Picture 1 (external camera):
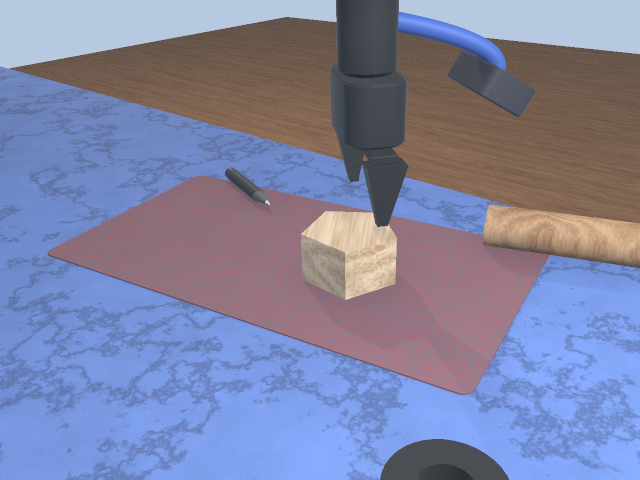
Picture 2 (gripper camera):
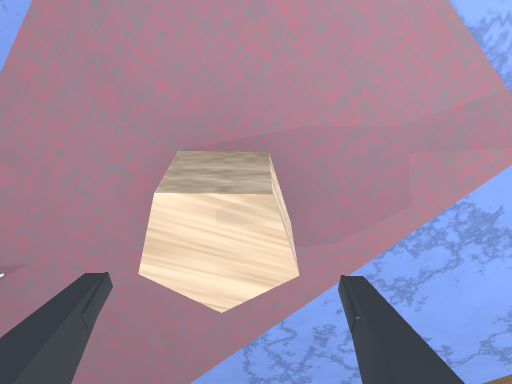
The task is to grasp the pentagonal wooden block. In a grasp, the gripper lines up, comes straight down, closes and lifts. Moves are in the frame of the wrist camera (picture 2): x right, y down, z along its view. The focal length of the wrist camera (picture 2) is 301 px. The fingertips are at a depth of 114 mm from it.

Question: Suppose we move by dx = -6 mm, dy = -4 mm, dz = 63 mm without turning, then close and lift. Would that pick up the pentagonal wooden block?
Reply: Yes.
